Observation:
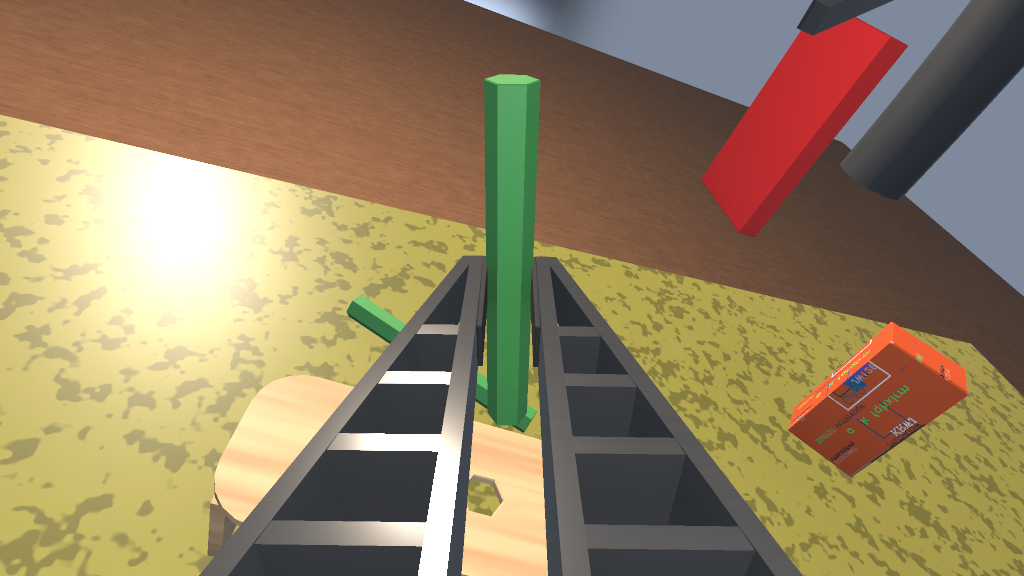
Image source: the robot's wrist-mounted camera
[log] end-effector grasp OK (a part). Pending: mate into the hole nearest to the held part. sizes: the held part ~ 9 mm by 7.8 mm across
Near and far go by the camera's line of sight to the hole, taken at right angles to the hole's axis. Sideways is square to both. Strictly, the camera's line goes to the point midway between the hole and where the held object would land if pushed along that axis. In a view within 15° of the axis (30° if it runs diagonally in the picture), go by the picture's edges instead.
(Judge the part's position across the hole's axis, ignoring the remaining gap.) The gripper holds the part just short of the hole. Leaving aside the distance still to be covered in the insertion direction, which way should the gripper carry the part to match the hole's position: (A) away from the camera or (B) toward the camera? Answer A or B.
B
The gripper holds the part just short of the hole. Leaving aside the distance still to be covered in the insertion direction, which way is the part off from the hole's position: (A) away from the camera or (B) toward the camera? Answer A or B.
A
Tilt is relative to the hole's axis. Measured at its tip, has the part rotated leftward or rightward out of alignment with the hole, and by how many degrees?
Rightward, 21°
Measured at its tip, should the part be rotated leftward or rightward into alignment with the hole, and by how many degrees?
Leftward, 21°
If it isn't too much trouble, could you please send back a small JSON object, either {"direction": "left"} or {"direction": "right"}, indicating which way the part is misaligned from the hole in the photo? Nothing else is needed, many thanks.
{"direction": "left"}
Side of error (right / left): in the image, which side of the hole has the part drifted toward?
Left
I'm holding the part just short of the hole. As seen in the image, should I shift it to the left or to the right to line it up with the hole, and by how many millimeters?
To the right, 5.3 mm
